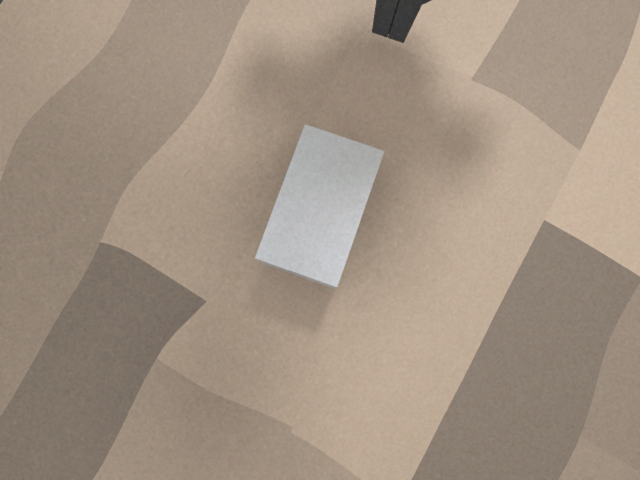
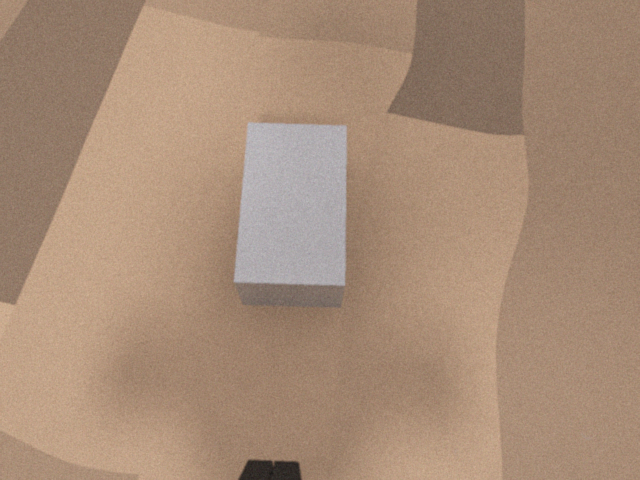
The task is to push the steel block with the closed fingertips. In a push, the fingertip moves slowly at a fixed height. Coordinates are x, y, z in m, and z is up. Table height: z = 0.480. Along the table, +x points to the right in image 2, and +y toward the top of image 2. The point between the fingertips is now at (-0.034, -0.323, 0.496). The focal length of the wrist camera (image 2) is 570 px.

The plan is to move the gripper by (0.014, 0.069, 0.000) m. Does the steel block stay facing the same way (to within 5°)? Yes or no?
No

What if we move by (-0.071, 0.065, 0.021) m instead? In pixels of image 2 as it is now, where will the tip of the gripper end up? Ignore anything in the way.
(21, 227)

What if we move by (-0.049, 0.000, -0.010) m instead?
(105, 479)
